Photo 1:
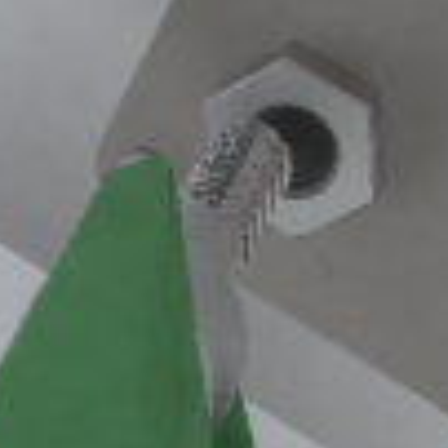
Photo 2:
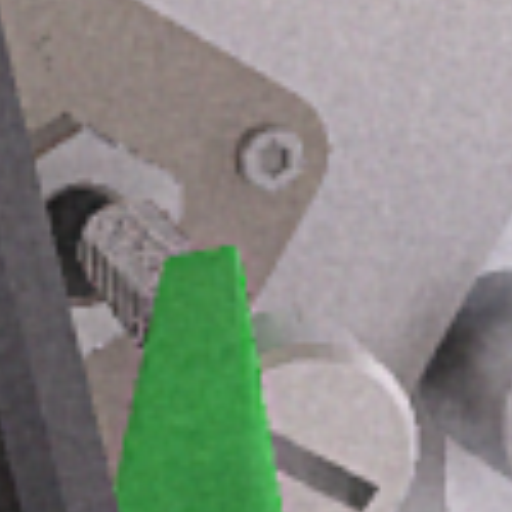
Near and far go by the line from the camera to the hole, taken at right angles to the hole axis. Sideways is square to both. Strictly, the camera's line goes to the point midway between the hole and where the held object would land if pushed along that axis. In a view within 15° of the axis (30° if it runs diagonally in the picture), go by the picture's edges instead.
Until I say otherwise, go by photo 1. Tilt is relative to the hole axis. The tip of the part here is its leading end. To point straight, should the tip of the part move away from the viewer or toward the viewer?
toward
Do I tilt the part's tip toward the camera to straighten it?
Yes.
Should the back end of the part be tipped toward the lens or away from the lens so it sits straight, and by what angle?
Away from the lens, 6°
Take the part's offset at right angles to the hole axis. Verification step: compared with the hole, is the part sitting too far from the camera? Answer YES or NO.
YES
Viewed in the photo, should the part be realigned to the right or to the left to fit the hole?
Right
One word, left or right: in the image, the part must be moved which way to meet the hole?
right
